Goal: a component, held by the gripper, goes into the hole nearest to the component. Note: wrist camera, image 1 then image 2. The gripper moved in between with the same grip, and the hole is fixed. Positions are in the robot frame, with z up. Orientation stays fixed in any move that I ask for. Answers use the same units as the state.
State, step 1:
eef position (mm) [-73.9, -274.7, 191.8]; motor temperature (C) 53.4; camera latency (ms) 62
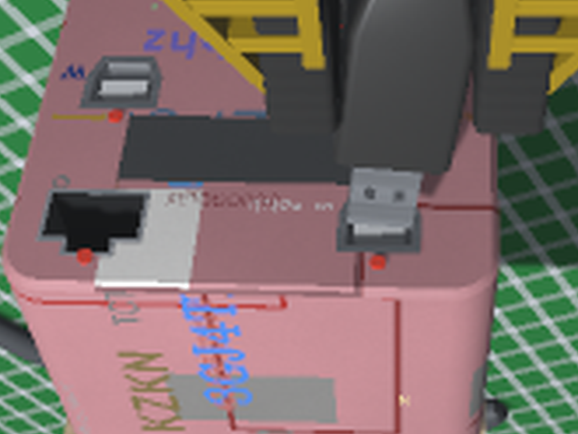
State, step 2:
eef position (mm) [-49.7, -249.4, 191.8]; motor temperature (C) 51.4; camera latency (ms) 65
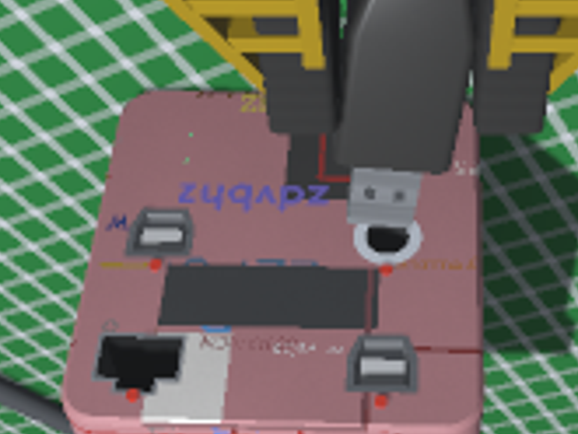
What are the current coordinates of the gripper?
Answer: [-49.7, -249.4, 191.8]
